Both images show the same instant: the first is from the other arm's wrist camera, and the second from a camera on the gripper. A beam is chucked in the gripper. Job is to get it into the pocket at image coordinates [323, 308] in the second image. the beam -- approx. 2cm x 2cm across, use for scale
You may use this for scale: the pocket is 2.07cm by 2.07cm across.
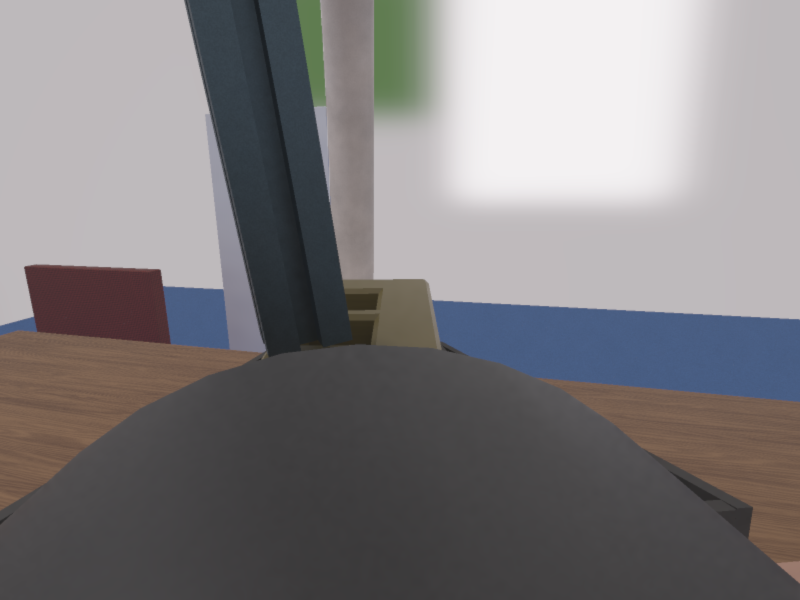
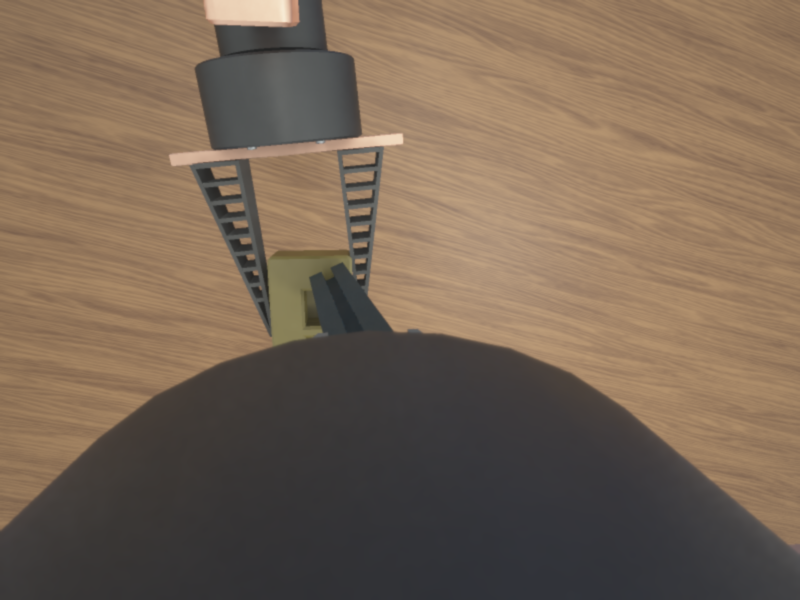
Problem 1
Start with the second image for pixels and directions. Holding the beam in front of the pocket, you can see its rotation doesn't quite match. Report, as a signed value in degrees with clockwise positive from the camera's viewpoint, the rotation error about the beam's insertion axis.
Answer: -22.6 degrees
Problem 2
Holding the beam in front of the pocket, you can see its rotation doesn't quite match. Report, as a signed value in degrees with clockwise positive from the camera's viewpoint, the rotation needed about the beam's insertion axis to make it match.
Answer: +22.6 degrees
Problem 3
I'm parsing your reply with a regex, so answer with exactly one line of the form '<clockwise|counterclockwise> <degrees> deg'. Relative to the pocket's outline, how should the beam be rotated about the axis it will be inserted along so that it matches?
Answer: clockwise 22.6 deg
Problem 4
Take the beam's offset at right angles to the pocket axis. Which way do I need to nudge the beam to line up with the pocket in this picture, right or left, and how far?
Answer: Left, 6.2 mm
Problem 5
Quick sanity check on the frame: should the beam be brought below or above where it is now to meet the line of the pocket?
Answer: Below
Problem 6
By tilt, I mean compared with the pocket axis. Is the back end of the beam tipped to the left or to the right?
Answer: right
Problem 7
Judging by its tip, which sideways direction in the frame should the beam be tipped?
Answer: Right
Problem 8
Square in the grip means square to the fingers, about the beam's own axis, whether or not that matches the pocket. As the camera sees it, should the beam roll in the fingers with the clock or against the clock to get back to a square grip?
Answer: with the clock
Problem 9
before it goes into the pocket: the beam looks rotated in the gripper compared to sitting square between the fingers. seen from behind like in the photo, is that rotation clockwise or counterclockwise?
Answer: counterclockwise
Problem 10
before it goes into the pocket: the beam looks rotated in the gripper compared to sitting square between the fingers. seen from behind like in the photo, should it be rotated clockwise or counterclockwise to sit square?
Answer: clockwise
